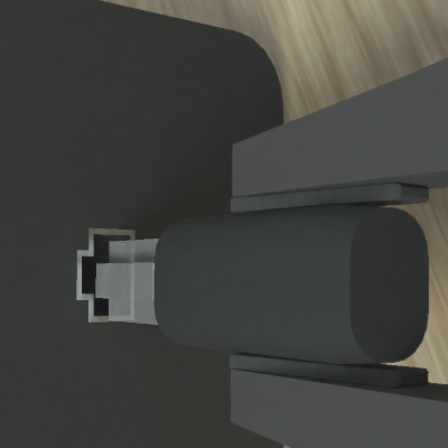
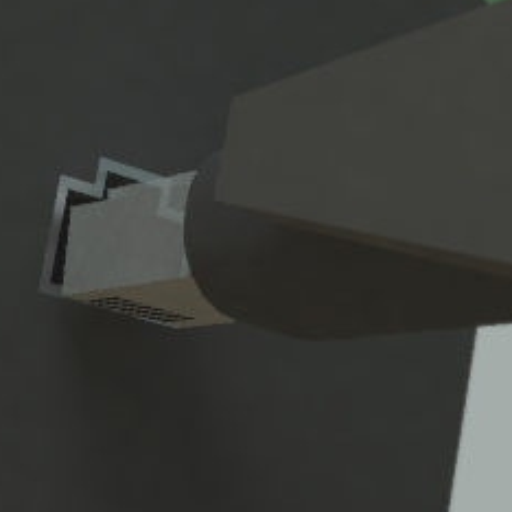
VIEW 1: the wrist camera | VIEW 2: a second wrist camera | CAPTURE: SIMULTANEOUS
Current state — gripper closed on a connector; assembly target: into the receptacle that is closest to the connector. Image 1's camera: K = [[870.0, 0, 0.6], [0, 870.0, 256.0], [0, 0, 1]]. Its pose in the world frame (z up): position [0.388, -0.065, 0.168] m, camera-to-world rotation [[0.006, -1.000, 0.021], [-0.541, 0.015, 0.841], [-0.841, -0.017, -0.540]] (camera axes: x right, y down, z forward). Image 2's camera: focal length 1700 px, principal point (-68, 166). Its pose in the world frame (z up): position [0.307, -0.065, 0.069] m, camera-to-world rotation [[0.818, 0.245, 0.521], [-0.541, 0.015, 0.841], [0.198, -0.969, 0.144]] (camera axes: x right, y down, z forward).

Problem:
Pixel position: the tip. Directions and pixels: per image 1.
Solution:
(126, 281)
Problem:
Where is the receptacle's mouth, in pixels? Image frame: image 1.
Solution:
(111, 275)
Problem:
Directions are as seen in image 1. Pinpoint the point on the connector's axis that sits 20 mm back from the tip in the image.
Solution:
(212, 282)
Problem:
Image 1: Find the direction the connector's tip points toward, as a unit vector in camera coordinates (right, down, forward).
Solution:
[-0.42, 0.02, 0.91]
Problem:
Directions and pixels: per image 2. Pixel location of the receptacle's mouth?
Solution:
(120, 253)
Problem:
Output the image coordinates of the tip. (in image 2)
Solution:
(124, 268)
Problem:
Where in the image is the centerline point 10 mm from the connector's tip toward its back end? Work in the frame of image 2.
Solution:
(218, 254)
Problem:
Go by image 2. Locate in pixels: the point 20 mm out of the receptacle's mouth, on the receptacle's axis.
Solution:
(312, 261)
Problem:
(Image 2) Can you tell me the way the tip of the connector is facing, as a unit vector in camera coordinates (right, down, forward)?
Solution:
[-0.56, 0.15, 0.81]
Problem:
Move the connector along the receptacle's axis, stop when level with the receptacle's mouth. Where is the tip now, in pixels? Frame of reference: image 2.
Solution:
(108, 268)
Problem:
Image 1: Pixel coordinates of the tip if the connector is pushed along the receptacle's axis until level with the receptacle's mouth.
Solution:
(118, 281)
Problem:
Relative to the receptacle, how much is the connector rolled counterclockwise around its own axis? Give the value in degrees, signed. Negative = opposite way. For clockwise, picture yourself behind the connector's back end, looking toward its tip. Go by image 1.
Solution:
-1
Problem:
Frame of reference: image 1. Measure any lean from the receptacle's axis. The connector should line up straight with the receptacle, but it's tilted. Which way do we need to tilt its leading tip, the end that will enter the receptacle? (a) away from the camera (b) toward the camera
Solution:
b
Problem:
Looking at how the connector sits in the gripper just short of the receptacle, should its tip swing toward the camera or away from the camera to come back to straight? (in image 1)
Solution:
Its tip should swing 8° toward the camera.
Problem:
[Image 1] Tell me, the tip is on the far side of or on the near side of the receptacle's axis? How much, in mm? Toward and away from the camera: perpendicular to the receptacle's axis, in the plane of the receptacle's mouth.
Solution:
far side, 1 mm
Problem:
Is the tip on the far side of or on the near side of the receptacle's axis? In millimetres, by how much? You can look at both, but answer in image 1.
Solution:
far side, 1 mm
